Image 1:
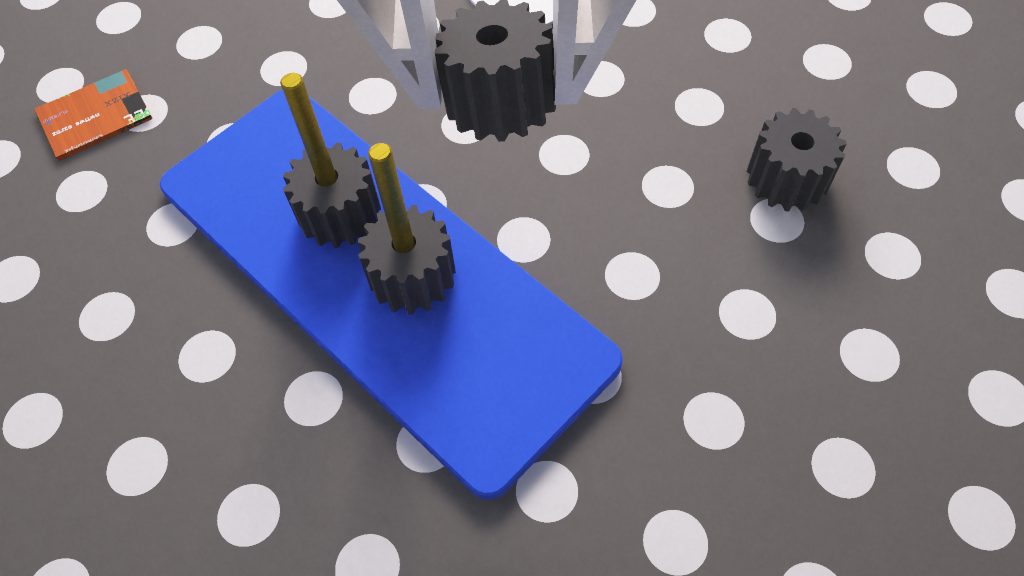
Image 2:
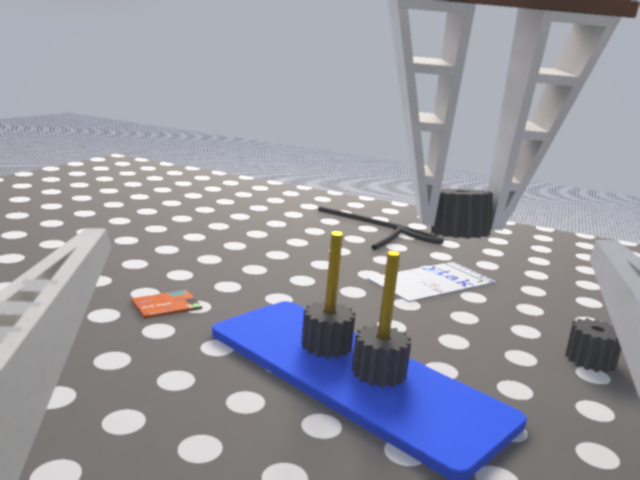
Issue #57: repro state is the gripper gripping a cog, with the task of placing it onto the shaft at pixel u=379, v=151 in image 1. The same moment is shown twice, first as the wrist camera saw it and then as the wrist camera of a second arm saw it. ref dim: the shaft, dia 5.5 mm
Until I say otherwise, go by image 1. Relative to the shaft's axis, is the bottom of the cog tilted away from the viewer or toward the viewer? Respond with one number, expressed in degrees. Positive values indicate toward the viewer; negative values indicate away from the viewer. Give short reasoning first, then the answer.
If it were straight, the cog would be seen about 41° from end-on
It's seen about 49° from end-on
Its rear end leans 49 - 41 = 8° away from the viewer, so its bottom points toward the viewer
Final answer: +8

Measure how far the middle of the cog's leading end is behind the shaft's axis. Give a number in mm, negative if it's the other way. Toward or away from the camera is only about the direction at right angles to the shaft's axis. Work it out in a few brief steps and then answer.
Image 1: bottom at (501, 102), shaft at (379, 151)
Image 2: bottom at (460, 233), shaft at (393, 253)
Let g be the gap along the axis, d the offset away from image 1's camera, and s the offset to the right in image 1
s ≈ 28.7 mm
In image 1 it looks 4.1 mm out along the axis: 0.63 g + 0.77 d - 0.09 s = 4.1
In image 2 it looks 11.7 mm out along the axis: 0.95 g + 0.3 d + 0.1 s = 11.7
Solving: g = 8.8 mm, d = 1.4 mm
Final answer: +1.4

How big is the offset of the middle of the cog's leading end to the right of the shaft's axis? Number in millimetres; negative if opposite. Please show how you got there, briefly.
Bottom at (501, 102), shaft at (379, 151)
Gap along the axis ≈ 8.9 mm
Pushed straight on, it lands at (503, 128)
Its miss has a component of 125.4 px to the right
Scale that way ≈ 4.37 px/mm
Offset = 125.4 / 4.37 = 28.7 mm
Final answer: +28.7

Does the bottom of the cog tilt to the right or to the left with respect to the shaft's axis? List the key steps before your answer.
Bottom at (501, 102)
10 mm back along its center line: (496, 66)
If it were straight, that would be at (499, 70)
The difference has a component of 2.1 px to the left
At about 4.71 px/mm, that's 2.1 / 4.71 = 0.4 mm
Its rear end leans asin(0.4 / 10) = 2° that way, so its bottom points to the right
Final answer: Right

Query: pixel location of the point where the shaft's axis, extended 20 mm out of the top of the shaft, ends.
(363, 91)

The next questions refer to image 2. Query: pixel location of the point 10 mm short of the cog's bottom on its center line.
(461, 210)

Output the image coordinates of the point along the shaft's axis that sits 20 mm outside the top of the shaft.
(399, 207)

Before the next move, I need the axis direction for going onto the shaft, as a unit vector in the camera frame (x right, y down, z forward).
[-0.08, 0.95, 0.31]

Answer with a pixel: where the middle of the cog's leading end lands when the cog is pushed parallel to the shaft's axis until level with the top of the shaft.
(457, 253)

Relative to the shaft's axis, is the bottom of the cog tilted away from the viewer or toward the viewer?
Toward

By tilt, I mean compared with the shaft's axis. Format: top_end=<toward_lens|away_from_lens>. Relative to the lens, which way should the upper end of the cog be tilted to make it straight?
top_end=toward_lens
